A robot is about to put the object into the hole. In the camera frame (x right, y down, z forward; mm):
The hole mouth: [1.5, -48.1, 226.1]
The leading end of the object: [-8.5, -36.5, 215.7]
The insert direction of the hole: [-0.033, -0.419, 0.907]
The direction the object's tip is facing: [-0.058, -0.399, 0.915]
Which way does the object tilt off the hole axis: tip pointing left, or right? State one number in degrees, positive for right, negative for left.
-1
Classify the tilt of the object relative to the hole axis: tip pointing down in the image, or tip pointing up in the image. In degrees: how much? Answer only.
Down, 1°
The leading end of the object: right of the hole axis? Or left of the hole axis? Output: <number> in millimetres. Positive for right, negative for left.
-10.4
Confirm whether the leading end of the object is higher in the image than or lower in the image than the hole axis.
Lower
